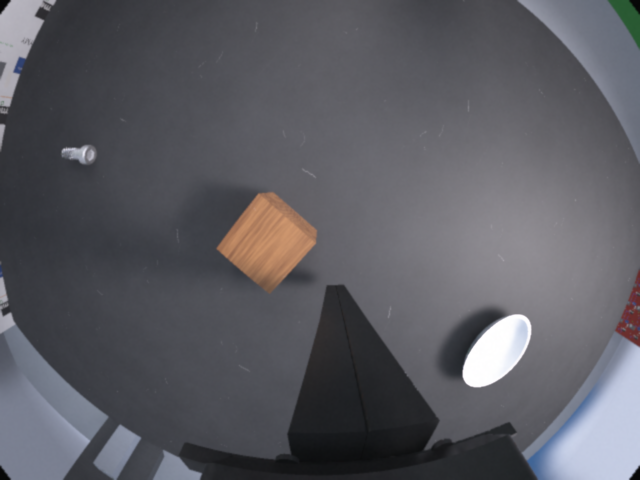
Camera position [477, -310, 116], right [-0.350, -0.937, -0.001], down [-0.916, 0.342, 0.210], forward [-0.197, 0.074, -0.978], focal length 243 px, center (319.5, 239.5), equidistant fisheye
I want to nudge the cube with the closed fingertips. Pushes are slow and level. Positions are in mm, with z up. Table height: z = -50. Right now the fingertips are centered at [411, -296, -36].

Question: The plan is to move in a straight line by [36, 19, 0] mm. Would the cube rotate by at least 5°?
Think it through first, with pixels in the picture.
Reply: The push goes from [335, 289] to [288, 250].
In the picture, it goes mostly left.
The center of mass is at [270, 238].
The push's line passes through the center of mass.
Pushing left, through the center of mass, slides it with almost no turn.
Answer: No
